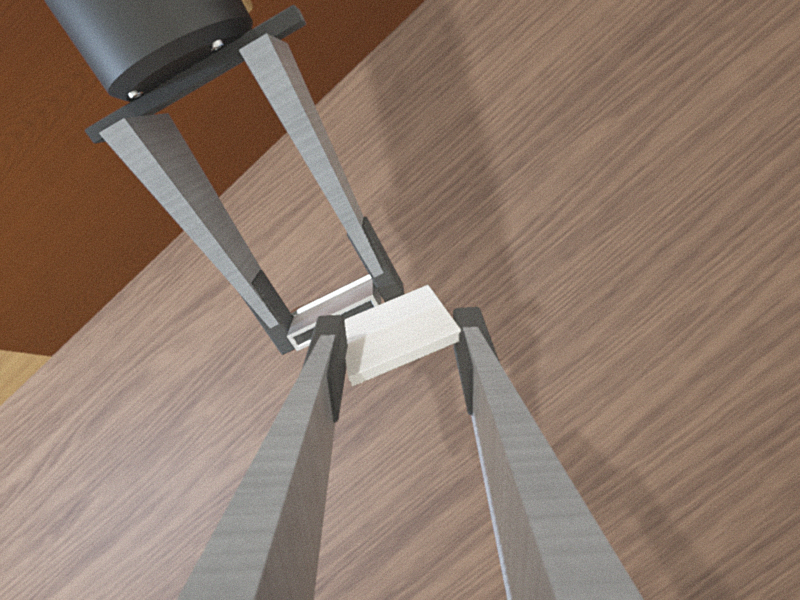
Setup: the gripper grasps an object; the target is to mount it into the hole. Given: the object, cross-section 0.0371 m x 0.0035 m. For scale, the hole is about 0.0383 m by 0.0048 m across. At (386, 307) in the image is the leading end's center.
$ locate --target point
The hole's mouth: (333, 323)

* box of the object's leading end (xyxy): [341, 285, 430, 328]
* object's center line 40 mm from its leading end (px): (402, 347)
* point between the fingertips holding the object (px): (399, 332)
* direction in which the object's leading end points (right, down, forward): [-0.16, -0.31, 0.94]
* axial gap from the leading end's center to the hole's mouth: 13.3 mm
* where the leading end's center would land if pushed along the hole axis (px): (385, 293)
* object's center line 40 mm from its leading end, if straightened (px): (387, 358)
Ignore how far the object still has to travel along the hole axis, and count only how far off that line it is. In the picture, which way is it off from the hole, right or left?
right
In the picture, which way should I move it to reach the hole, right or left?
left
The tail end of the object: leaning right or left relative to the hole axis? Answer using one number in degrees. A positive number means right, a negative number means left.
6
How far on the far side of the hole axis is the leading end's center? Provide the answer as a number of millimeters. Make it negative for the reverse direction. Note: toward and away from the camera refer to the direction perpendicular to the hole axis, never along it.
-15.9
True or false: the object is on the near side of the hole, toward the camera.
True
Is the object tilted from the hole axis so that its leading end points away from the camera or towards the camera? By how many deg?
away, 6°
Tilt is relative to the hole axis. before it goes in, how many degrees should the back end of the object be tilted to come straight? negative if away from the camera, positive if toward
-6°
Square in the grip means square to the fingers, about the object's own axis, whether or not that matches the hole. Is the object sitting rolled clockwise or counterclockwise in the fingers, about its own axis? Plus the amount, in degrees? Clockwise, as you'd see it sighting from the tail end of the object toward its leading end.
counterclockwise, 18°
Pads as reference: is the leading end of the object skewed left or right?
left
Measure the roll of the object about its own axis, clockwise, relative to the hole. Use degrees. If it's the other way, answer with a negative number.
6
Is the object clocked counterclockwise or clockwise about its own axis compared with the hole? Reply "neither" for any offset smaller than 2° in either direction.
clockwise
